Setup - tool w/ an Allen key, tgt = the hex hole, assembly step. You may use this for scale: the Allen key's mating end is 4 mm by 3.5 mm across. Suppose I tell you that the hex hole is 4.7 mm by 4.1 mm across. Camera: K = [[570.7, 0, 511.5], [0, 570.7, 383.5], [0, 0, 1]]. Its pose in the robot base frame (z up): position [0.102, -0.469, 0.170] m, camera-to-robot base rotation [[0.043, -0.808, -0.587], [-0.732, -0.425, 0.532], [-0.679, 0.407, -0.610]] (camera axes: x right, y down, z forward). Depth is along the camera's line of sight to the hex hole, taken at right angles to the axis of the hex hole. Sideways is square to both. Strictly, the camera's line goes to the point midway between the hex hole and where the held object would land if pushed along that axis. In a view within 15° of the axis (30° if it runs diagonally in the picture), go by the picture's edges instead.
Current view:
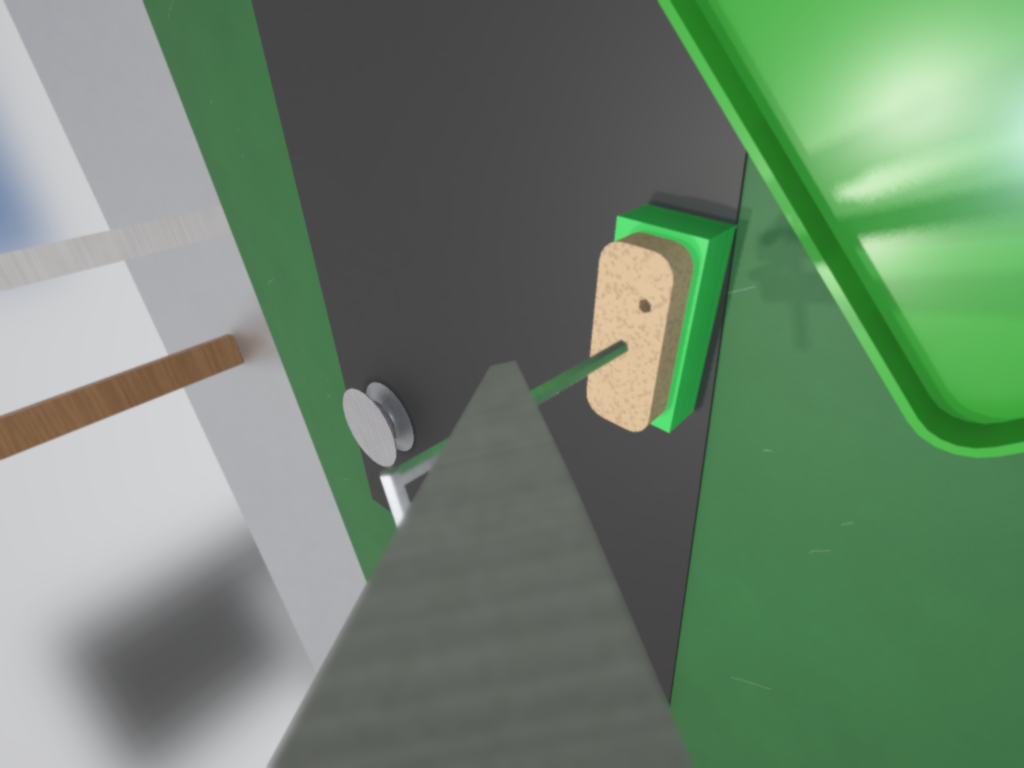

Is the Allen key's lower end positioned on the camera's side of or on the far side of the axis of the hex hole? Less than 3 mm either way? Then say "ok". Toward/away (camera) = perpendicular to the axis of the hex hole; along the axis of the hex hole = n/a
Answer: camera's side

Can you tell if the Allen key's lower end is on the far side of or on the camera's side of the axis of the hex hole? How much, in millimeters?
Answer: 7.7 mm to the camera's side

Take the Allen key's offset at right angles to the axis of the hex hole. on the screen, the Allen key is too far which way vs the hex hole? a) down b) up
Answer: a

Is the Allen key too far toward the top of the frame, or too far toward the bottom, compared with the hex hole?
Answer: Too far toward the bottom

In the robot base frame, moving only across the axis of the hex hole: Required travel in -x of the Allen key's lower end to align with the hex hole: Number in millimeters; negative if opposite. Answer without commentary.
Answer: 1.9

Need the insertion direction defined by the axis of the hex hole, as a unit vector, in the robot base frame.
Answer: [0.00, 0.00, -1.00]

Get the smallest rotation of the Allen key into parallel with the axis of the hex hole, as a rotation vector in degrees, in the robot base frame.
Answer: [2, -1, 0]

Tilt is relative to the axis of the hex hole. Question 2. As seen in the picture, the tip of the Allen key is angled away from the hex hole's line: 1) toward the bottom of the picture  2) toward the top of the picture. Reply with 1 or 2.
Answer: 1

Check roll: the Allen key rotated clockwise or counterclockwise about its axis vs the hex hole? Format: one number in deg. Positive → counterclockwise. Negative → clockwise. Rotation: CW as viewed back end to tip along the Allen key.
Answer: 19

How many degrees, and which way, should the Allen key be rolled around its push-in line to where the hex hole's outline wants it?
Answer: 19° clockwise.

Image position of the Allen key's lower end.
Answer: (622, 346)

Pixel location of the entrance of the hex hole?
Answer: (645, 306)

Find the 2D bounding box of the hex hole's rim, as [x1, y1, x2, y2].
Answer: [638, 299, 651, 313]

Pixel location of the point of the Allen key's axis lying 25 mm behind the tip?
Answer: (560, 382)

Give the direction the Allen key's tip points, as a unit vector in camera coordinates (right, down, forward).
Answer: [0.70, -0.38, 0.61]

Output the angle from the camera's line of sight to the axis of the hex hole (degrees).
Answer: 37

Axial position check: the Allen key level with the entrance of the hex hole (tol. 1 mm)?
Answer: no

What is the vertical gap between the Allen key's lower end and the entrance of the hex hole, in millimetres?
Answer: 26.7

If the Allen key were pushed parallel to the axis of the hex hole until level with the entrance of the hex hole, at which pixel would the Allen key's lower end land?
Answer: (675, 312)

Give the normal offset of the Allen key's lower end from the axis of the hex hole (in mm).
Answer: 9.9
